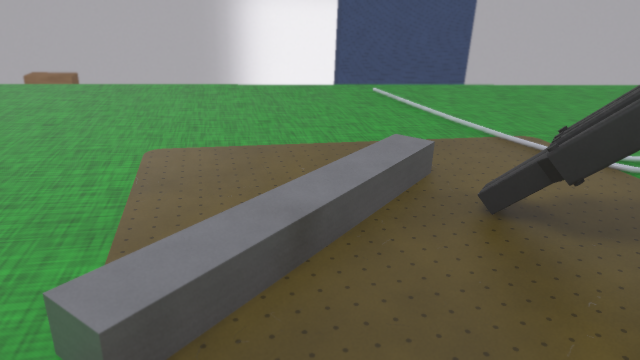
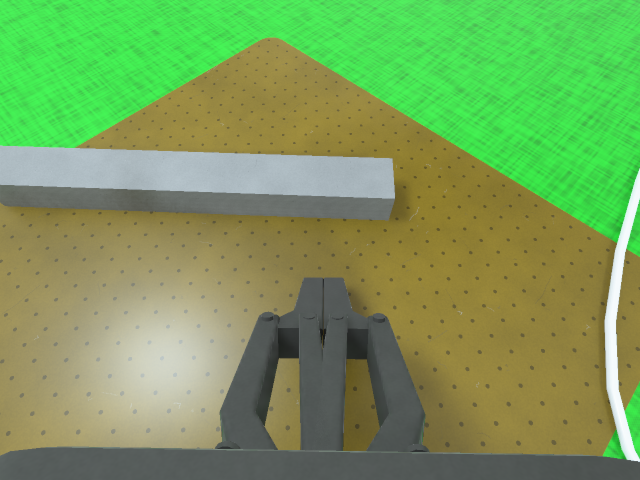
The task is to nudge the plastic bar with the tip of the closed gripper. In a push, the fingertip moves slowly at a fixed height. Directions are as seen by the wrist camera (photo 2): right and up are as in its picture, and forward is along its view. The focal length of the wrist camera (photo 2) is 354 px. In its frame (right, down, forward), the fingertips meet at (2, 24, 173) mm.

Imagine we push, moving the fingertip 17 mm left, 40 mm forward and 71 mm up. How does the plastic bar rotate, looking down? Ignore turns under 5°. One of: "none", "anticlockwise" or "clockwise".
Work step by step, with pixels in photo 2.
The push goes from (323, 289) to (295, 161).
In photo 2, it goes mostly up.
The center of mass is at (193, 182). Projected to the push's height, it's at (195, 187).
The push's line passes right of the center of mass.
Pushing up, right of the center of mass, turns it counterclockwise.
Answer: anticlockwise

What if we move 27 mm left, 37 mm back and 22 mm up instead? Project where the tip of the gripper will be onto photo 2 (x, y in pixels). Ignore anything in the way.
(252, 244)

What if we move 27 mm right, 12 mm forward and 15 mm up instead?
(375, 257)
